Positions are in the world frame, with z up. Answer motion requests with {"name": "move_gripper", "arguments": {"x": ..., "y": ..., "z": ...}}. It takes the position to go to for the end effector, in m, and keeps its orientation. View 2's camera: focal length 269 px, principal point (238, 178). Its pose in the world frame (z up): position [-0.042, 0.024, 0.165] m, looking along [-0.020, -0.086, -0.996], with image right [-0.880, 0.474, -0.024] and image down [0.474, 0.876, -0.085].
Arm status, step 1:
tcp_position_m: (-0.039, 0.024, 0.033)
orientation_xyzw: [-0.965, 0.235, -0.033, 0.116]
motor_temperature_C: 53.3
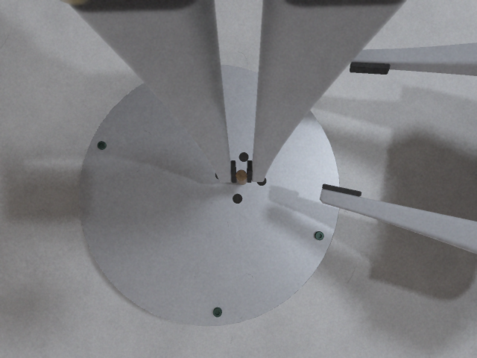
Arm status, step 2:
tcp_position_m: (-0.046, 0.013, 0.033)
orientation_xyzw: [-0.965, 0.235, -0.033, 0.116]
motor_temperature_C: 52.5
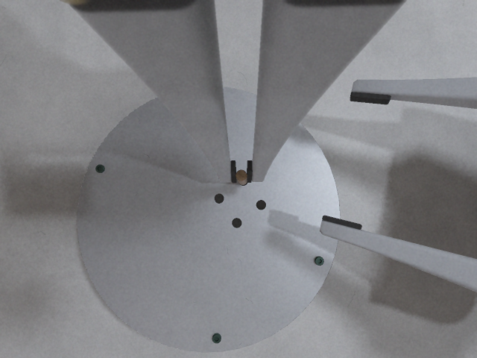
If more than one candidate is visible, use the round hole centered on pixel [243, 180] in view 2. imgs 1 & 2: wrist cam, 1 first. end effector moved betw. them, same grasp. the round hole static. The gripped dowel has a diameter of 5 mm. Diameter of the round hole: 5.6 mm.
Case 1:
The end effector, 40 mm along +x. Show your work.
Now at (-0.046, 0.013, 0.033)
Move by (0.040, 0.000, 0.000)
x: -0.046 + 0.040 = -0.006
y: 0.013 + 0.000 = 0.013
z: 0.033 + 0.000 = 0.033
=> {"name": "move_gripper", "arguments": {"x": -0.006, "y": 0.013, "z": 0.033}}

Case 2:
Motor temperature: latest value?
52.5 C

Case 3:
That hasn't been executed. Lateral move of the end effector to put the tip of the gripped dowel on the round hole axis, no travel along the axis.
{"name": "move_gripper", "arguments": {"x": -0.046, "y": 0.013, "z": 0.033}}

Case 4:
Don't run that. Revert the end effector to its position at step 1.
{"name": "move_gripper", "arguments": {"x": -0.039, "y": 0.024, "z": 0.033}}
